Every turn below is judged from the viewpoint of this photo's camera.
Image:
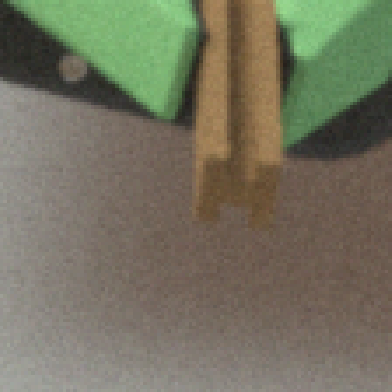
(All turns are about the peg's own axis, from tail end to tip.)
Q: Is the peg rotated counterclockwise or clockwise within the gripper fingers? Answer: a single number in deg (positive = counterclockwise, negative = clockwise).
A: +9
